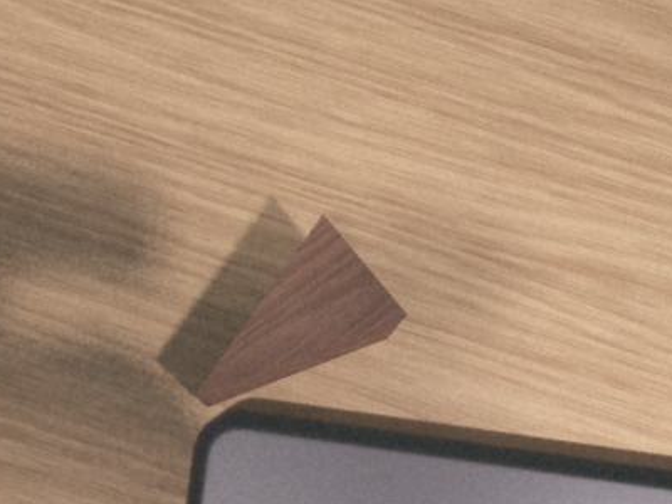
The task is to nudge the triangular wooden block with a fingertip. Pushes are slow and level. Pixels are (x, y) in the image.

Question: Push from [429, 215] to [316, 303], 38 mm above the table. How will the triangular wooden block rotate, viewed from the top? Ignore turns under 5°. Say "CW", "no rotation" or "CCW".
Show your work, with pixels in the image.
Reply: In the image, it goes mostly left.
The center of mass is at [306, 320]. Projected to the push's height, it's at [308, 311].
The push's line passes through the center of mass.
Pushing left, through the center of mass, slides it with almost no turn.
Answer: no rotation
